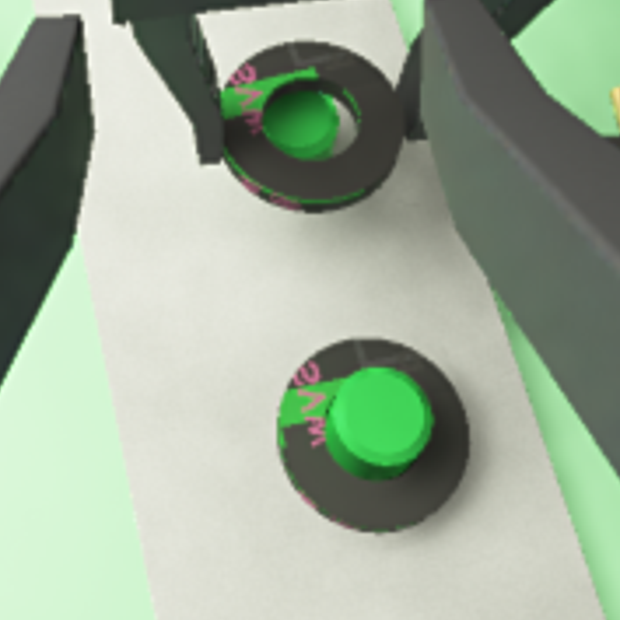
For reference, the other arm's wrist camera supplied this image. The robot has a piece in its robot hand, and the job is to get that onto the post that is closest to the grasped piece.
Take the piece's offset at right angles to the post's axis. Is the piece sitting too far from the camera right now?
No
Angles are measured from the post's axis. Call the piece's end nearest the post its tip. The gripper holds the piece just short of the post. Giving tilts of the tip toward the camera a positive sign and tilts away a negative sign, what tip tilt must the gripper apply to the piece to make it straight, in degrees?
-5°
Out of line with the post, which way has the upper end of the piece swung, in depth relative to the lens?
Away from the lens
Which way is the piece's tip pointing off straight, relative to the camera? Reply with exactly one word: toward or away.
toward
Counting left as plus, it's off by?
-3.4 mm
